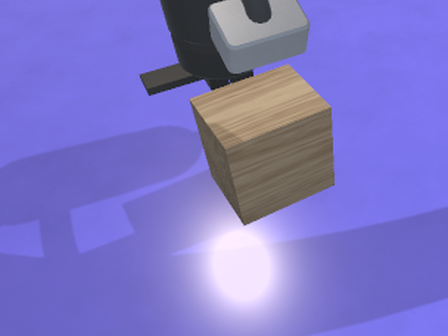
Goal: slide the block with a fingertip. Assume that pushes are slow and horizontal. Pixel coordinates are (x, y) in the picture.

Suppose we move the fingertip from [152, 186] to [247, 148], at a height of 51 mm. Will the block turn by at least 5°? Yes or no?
Yes
